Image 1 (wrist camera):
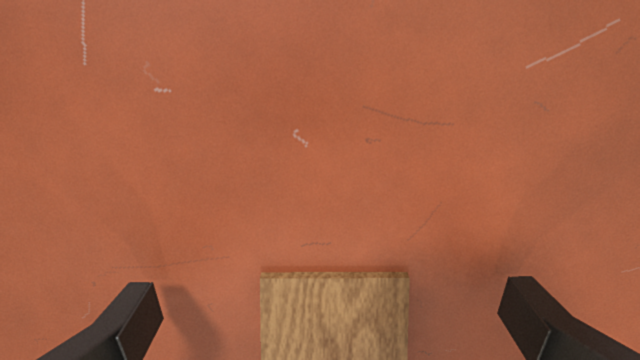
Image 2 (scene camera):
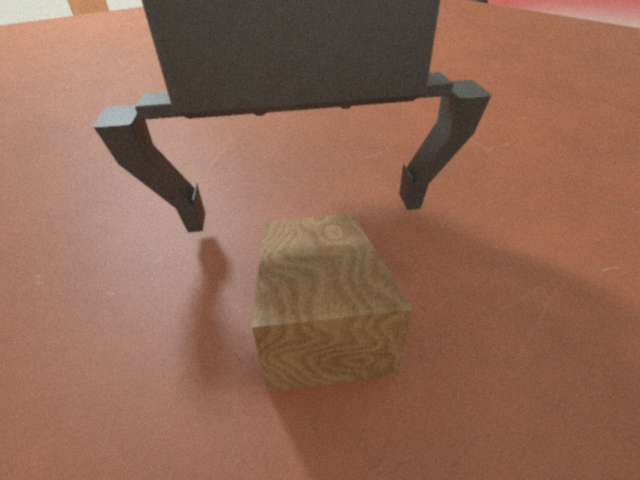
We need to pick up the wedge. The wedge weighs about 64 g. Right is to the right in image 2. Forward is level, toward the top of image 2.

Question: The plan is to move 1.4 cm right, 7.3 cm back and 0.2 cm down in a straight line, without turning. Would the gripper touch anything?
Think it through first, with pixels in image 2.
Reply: Path of the gripper's tip: (305, 211) to (334, 320)
Height above the table: 0.9 cm to 0.7 cm
Nothing is in the way.
Answer: No
